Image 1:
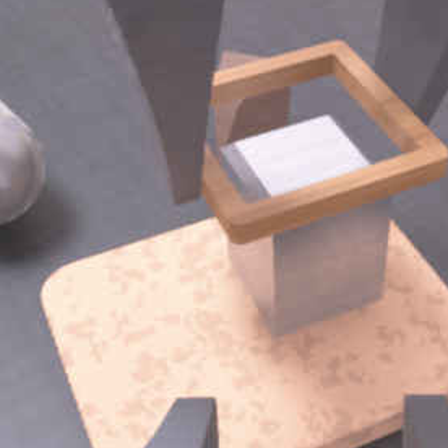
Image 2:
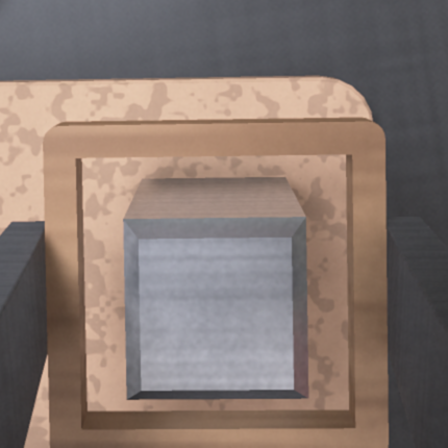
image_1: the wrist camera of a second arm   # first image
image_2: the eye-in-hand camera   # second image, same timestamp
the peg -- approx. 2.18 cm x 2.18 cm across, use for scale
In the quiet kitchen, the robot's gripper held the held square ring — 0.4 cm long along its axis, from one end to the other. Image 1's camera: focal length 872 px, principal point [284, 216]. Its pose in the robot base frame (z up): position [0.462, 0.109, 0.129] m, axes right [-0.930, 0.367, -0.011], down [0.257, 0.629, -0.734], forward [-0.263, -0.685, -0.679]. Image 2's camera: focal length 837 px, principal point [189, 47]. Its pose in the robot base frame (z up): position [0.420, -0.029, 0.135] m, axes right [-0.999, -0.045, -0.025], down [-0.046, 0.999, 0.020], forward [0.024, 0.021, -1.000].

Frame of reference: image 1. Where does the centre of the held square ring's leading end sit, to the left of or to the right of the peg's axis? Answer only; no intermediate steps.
Left
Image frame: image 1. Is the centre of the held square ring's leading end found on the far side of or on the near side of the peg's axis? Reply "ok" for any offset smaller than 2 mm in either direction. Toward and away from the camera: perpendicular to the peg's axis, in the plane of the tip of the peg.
Far side
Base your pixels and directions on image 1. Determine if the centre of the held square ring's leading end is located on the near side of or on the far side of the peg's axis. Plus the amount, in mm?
3.6 mm to the far side
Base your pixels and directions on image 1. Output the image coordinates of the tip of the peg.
[304, 158]
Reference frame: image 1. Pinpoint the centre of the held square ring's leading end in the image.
[294, 142]
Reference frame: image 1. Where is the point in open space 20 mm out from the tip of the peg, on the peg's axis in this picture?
[305, 54]
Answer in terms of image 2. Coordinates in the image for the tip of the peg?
[216, 314]
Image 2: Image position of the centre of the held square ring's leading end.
[215, 280]
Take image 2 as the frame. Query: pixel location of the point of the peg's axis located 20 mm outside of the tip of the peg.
[217, 386]
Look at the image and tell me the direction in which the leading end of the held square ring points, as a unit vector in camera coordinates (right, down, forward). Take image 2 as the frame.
[0.03, -0.03, 1.00]
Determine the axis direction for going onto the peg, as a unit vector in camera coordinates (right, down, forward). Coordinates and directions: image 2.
[0.02, -0.02, 1.00]
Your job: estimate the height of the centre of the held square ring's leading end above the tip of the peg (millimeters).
0.4
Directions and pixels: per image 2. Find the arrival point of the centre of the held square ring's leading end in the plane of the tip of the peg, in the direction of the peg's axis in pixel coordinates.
[215, 280]
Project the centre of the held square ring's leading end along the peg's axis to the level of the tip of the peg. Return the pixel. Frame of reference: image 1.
[294, 144]
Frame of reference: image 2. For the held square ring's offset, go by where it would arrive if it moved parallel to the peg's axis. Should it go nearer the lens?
No
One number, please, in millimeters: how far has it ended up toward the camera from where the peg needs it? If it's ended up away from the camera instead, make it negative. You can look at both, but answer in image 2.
+4.0 mm
